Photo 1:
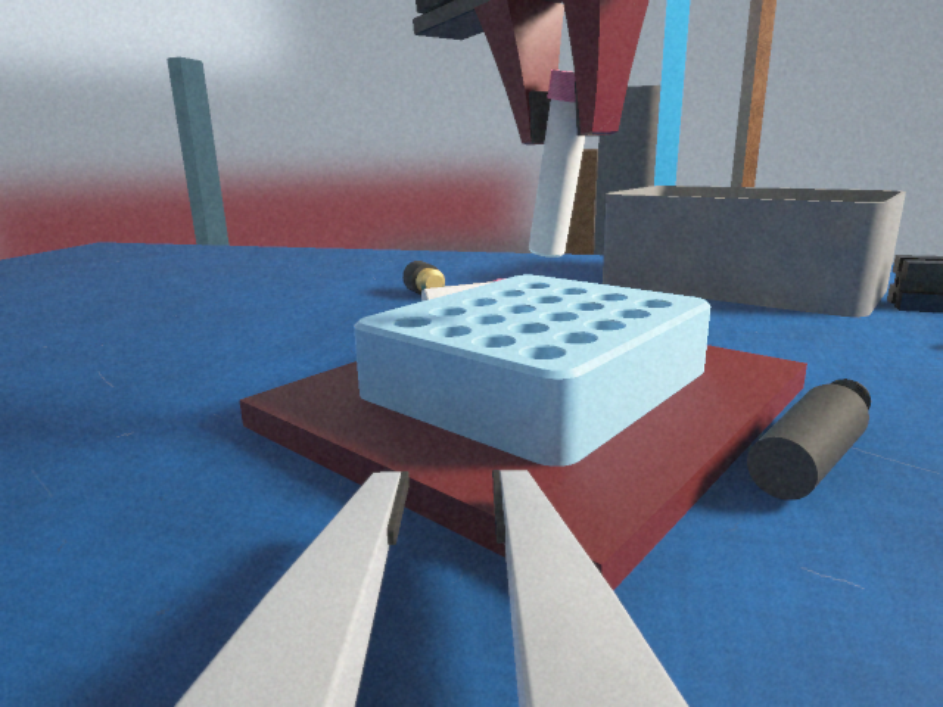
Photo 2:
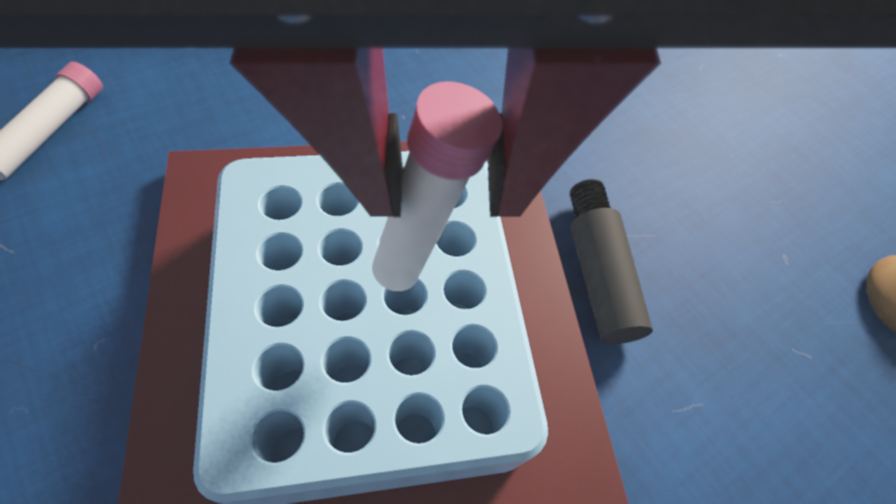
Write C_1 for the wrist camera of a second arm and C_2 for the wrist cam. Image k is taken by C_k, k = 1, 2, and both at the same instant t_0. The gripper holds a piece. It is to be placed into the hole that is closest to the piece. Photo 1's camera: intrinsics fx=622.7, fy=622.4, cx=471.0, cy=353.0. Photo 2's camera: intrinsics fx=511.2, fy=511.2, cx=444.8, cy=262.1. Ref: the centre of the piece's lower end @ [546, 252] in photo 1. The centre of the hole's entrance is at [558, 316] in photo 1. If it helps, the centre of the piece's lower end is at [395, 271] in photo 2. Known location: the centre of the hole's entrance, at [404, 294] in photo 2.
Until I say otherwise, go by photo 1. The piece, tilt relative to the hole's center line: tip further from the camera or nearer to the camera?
further
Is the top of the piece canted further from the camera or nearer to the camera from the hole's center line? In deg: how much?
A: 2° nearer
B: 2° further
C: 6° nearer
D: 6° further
C
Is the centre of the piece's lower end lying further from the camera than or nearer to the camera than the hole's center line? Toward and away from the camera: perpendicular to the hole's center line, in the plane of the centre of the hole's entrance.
nearer
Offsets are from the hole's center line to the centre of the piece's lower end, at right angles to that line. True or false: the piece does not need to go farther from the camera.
False
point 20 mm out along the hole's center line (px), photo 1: [560, 263]
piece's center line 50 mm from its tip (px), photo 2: [445, 152]
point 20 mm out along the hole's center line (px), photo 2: [406, 265]
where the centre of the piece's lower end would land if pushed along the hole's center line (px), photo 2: [394, 306]
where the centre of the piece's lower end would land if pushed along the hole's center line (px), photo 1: [544, 316]
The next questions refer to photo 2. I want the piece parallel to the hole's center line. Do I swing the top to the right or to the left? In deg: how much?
left, 10°
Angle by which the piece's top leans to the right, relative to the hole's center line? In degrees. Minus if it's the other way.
10
